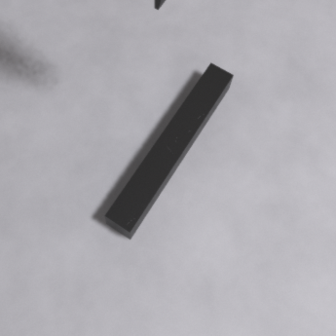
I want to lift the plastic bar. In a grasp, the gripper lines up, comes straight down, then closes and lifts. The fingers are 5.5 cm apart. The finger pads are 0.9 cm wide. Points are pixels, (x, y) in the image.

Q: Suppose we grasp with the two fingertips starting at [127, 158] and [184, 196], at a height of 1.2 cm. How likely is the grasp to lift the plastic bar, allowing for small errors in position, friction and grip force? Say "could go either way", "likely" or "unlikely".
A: likely
